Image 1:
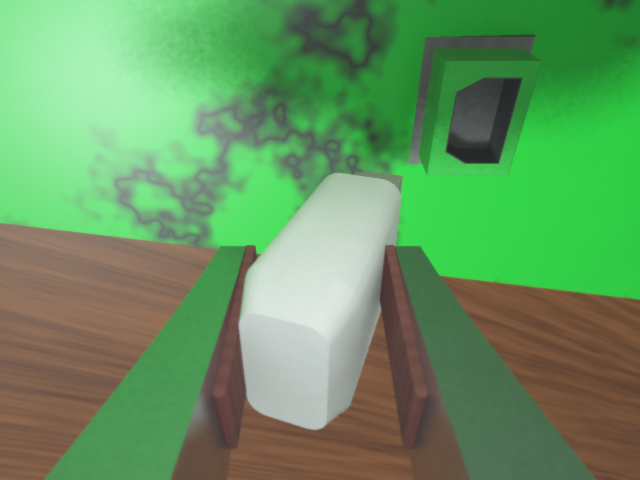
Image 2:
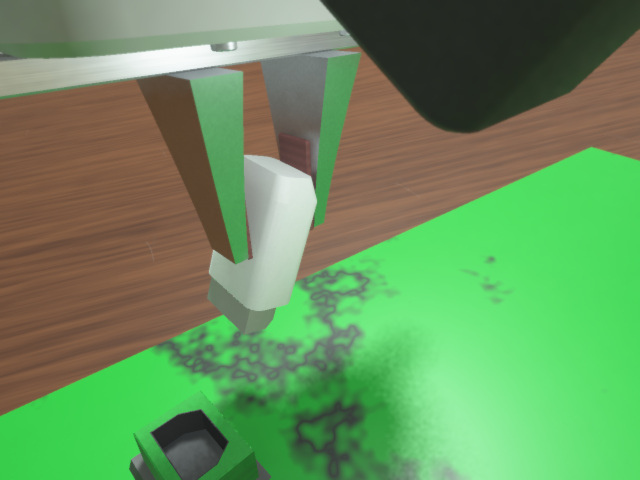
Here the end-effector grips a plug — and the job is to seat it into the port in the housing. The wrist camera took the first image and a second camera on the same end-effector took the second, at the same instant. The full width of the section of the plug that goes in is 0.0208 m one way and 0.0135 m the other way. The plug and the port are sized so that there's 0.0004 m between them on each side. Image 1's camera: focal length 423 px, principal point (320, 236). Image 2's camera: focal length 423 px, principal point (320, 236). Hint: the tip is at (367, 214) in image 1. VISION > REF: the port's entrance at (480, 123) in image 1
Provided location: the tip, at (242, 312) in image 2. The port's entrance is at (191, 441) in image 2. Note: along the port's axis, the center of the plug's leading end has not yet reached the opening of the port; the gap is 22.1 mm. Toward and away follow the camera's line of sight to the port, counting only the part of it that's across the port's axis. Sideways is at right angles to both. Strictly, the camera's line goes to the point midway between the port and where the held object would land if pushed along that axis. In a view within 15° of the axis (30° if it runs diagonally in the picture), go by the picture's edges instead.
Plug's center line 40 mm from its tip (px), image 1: (305, 334)
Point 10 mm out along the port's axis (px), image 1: (493, 139)
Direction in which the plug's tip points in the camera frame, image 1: [0.32, -0.49, 0.81]
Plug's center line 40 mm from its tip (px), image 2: (270, 193)
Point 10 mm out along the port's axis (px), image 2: (185, 417)
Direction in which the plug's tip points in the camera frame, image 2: [-0.26, 0.91, 0.33]
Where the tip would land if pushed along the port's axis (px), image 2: (250, 362)
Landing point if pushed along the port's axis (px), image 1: (360, 168)
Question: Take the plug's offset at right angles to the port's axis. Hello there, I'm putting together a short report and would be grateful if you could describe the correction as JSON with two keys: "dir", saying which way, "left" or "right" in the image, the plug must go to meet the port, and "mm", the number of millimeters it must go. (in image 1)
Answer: {"dir": "right", "mm": 31.6}
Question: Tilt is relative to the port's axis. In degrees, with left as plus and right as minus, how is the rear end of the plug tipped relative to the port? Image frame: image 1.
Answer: +14°
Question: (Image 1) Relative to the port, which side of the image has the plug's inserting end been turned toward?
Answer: Right
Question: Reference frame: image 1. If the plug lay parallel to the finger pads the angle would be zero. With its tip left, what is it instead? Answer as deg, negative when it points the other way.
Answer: -19
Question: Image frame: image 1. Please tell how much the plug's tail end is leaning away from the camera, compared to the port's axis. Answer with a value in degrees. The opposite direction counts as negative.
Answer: -14
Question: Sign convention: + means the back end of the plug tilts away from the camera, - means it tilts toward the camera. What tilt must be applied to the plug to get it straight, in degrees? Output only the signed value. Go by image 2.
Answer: -3
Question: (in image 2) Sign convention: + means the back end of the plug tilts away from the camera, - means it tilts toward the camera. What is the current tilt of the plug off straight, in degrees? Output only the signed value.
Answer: +3
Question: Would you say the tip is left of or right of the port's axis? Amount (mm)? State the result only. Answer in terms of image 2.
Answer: Right, 22.0 mm
